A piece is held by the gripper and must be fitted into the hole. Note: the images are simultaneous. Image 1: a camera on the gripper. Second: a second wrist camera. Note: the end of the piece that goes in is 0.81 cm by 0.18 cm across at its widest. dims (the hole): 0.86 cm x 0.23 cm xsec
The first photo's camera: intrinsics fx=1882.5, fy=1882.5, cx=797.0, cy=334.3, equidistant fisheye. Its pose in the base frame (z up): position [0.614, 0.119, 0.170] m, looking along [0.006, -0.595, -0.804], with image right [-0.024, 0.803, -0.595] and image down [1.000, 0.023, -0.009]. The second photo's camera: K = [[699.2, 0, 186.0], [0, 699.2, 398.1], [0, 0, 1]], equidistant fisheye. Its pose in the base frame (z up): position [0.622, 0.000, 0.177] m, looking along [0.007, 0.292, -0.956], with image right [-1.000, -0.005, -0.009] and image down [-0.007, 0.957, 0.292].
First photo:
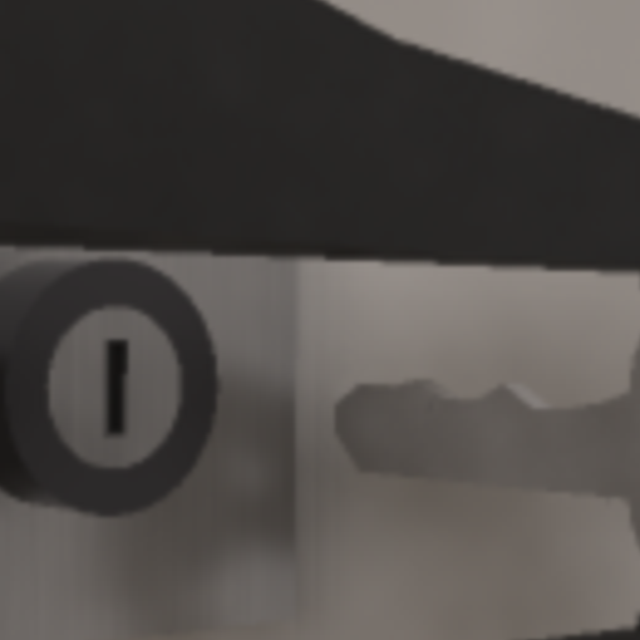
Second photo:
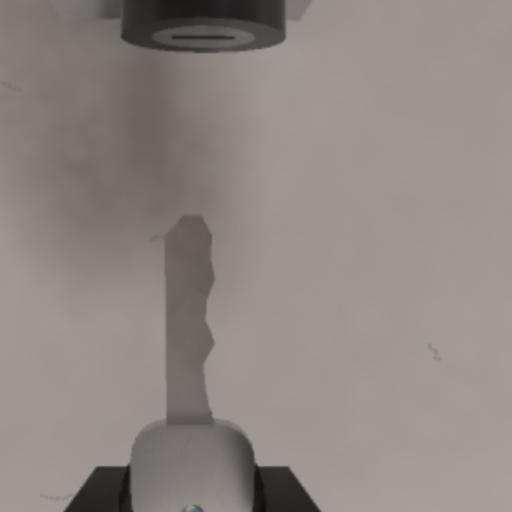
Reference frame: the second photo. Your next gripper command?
Shift the piece 1.4 mm right and 5.4 mm to the near side. Then push it straight in.
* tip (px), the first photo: [344, 417]
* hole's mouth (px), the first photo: [115, 387]
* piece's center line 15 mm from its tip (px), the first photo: [473, 427]
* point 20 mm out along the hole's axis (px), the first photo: [249, 398]
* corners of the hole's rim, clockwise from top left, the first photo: [105, 338], [127, 338], [125, 436], [104, 437]
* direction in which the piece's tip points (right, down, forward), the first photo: [-0.80, -0.02, 0.60]
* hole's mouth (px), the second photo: [203, 37]
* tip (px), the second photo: [192, 214]
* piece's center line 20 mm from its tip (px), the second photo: [192, 347]
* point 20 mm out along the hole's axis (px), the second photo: [202, 177]
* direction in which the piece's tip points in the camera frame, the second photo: [0.00, -0.96, -0.29]
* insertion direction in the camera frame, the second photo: [0.01, -0.96, -0.29]
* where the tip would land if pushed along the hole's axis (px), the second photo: [193, 44]
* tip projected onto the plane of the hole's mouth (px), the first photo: [165, 402]
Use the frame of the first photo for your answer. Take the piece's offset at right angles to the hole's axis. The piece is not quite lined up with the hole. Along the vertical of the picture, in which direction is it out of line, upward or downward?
Downward
